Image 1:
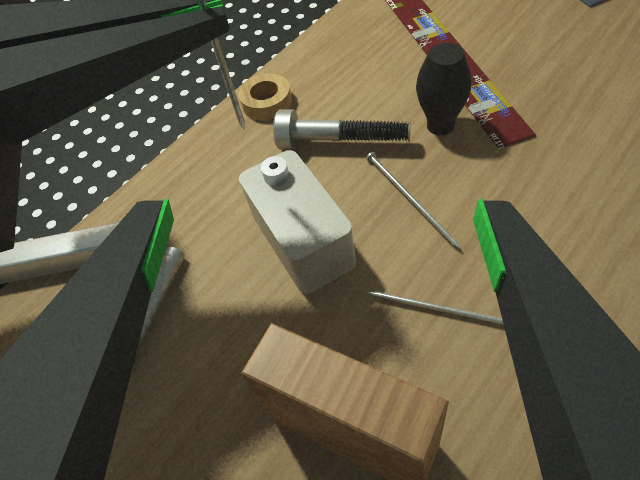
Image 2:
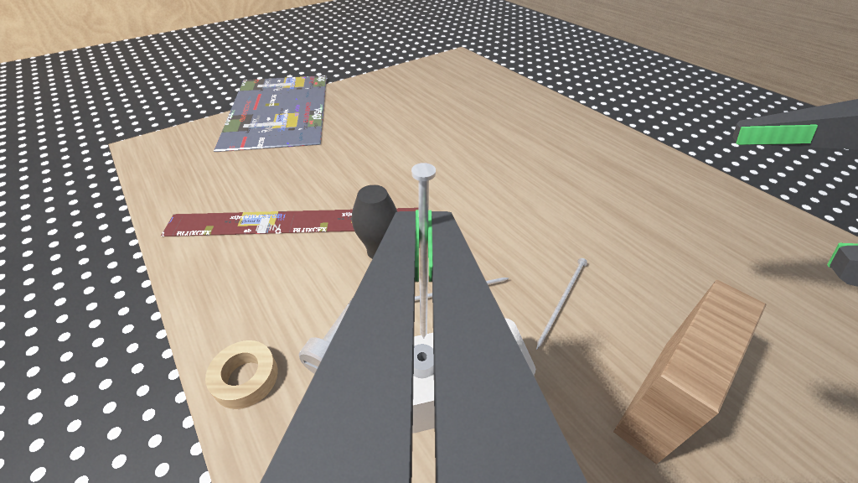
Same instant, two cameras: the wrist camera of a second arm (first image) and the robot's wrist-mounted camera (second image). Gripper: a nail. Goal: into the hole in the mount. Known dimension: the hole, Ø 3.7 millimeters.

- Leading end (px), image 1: (244, 129)
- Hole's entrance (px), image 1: (273, 165)
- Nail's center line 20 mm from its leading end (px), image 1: (229, 85)
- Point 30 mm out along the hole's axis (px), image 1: (256, 108)
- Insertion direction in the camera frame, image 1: [0.12, 0.57, 0.81]
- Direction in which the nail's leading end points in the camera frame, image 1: [0.12, 0.57, 0.81]
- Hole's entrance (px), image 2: (422, 356)
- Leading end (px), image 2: (423, 338)
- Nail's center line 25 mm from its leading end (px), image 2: (423, 288)
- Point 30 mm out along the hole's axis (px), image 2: (421, 307)
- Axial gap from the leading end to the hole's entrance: 22.8 mm
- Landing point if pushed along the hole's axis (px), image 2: (423, 373)
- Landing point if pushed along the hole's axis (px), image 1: (258, 171)
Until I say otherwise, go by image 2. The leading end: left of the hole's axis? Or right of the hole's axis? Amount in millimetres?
Right, 0.6 mm
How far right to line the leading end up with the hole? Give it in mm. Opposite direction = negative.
-0.6
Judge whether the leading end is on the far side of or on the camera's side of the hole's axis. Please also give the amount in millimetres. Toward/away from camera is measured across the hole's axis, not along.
Camera's side, 6.5 mm
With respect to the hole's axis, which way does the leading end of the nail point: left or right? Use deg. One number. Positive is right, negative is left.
0
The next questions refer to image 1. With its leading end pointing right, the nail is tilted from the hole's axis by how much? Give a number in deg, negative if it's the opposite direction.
0
